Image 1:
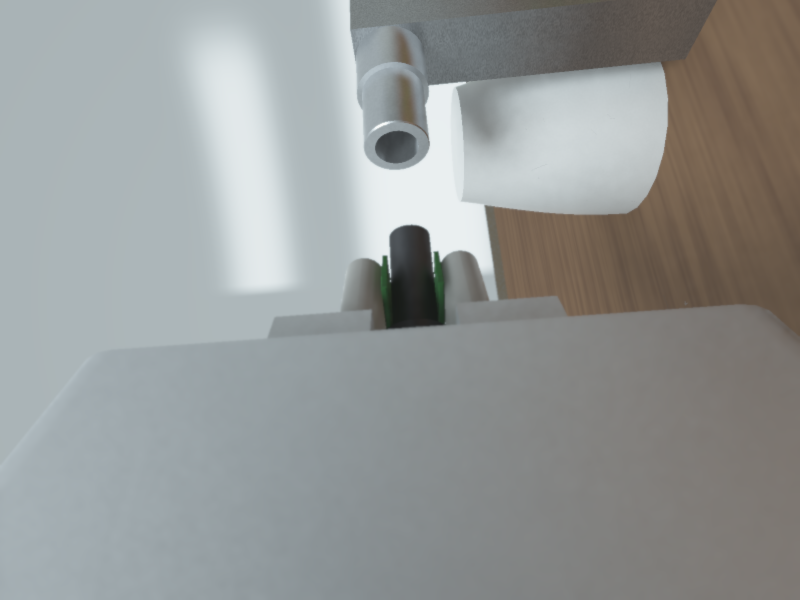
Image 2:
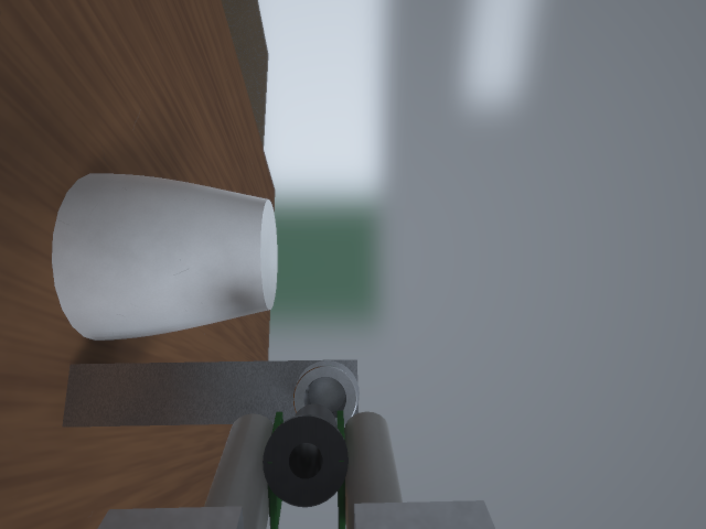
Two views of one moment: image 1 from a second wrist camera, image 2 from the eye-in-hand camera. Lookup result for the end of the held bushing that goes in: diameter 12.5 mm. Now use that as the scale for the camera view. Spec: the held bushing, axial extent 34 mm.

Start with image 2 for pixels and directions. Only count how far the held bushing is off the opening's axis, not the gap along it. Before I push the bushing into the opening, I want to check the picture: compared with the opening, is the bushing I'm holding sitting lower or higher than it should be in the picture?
lower
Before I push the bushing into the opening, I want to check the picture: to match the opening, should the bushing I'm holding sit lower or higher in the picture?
higher
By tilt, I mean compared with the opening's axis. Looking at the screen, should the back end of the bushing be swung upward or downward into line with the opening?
upward
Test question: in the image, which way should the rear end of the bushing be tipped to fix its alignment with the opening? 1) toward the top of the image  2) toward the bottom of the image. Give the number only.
1
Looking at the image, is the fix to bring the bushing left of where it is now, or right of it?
The fix is to bring it right.
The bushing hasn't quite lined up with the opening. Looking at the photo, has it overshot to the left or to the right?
It has overshot to the left.
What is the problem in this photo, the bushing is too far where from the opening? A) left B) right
A
